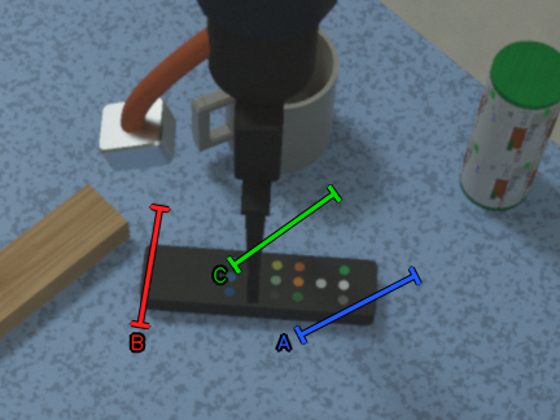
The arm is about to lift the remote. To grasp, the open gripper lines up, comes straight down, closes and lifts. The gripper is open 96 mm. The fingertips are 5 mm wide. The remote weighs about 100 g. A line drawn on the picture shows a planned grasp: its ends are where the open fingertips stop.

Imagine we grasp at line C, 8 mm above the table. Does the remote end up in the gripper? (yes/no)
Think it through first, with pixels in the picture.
Open fingertips: [233, 265] and [334, 193]
Way in: a finger hits the remote at [223, 260].
Answer: no
